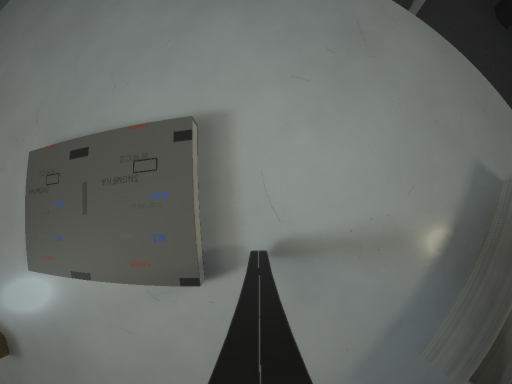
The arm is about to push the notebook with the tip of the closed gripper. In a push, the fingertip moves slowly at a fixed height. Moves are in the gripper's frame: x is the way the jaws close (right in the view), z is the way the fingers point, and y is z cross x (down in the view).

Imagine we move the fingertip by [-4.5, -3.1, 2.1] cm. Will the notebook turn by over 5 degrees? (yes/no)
yes
